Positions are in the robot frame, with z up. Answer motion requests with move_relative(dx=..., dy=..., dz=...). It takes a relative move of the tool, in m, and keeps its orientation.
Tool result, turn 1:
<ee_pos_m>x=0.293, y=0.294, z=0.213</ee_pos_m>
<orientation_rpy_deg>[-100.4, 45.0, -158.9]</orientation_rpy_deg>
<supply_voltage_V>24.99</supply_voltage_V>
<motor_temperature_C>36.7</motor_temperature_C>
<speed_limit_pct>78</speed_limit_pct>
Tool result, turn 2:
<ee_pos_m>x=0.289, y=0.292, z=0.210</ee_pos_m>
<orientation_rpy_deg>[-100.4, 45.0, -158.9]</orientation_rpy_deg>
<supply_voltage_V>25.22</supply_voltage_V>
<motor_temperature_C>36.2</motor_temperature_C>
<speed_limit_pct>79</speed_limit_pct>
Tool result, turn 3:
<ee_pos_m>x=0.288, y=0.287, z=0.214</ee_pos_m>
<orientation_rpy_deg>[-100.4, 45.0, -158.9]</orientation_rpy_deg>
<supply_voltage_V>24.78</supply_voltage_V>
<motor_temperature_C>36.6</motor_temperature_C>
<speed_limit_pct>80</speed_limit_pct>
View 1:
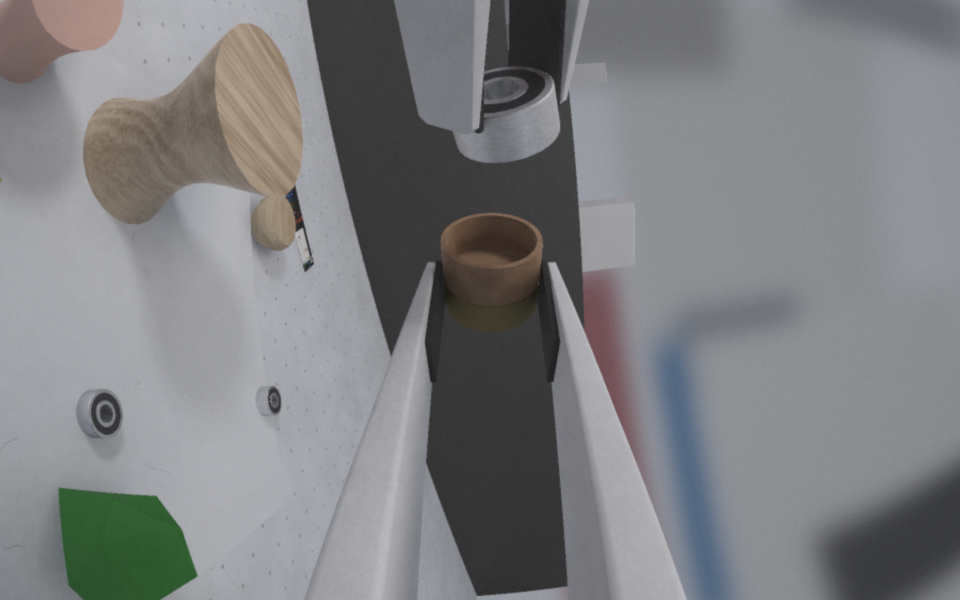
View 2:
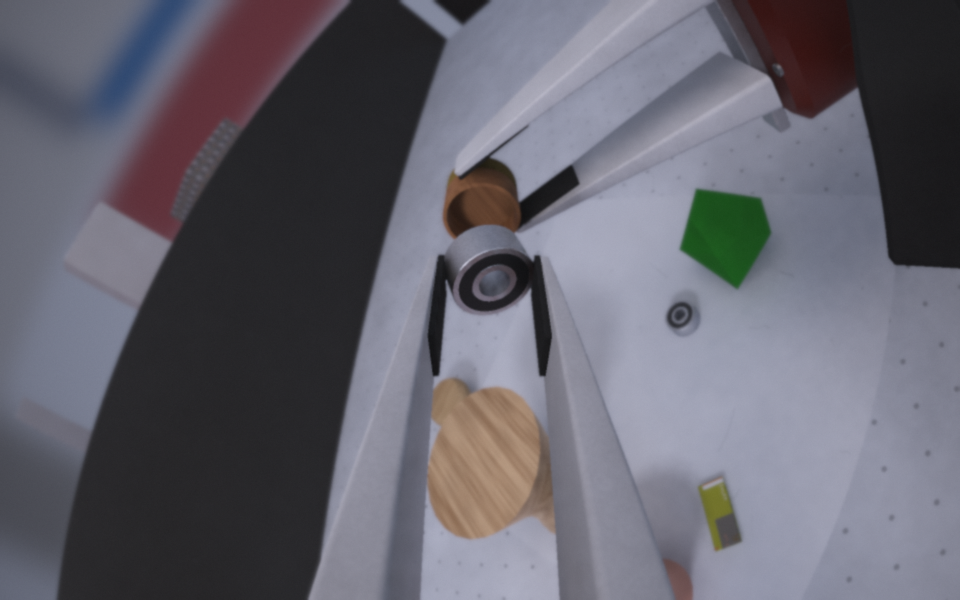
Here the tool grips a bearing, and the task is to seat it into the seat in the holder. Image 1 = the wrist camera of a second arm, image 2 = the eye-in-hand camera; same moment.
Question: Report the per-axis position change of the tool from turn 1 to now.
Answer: x=-0.005, y=-0.007, z=0.001
